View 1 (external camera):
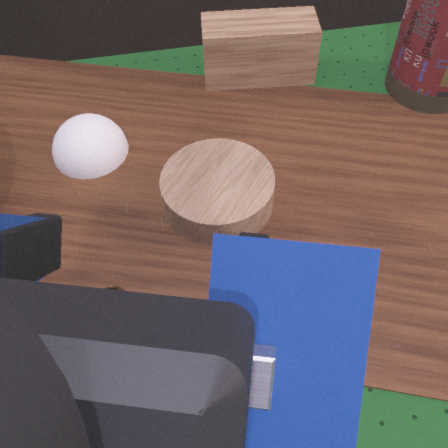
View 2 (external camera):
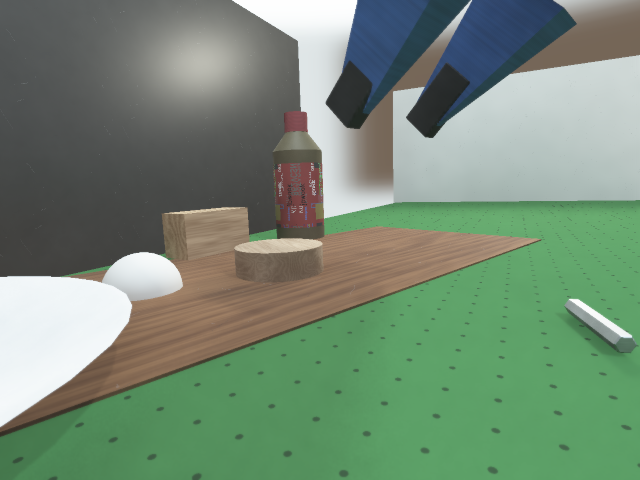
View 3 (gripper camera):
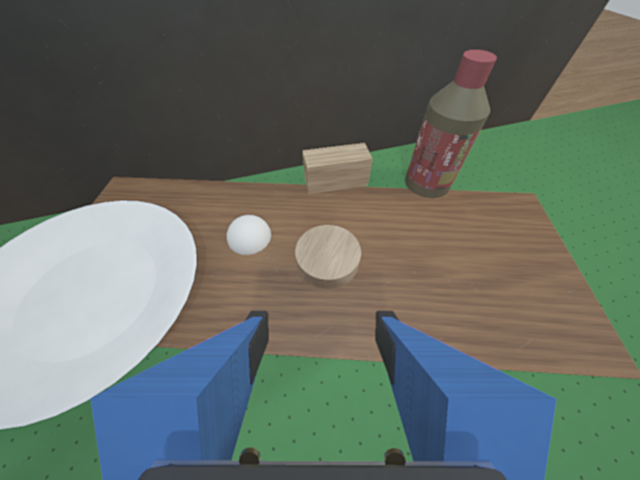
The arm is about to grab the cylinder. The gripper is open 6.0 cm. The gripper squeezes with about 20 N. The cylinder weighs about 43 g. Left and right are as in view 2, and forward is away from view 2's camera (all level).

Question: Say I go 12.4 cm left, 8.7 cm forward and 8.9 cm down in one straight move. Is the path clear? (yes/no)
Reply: no
